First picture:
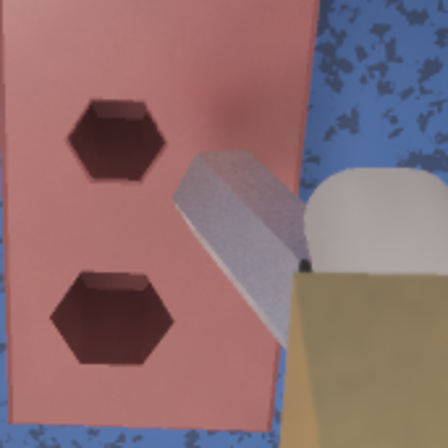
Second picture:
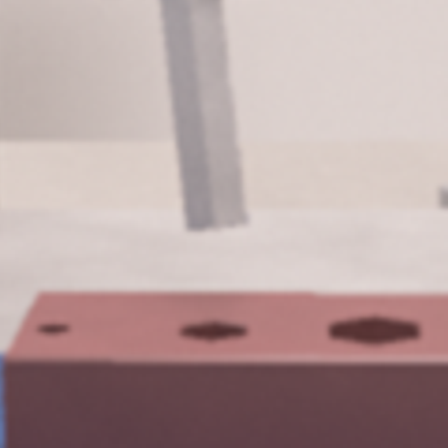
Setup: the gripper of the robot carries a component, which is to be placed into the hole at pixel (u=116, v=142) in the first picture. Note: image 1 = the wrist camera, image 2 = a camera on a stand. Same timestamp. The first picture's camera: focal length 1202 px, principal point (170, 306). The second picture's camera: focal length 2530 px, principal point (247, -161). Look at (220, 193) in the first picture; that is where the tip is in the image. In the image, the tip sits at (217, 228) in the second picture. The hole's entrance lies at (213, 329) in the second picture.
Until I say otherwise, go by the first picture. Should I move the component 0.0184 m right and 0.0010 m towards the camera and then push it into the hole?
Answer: No. That move goes the wrong way. Swing the component's tail end 15 degrees left and 6 degrees away from the camera, pivoting on its tip. Shift the component 0.0184 m left and 0.0010 m towards the camera. Then push it straight in.

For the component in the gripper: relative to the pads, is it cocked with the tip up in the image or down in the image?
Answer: down
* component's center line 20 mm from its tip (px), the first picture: (258, 234)
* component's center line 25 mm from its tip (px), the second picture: (205, 127)
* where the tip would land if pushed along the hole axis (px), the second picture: (218, 308)
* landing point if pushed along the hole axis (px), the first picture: (215, 146)
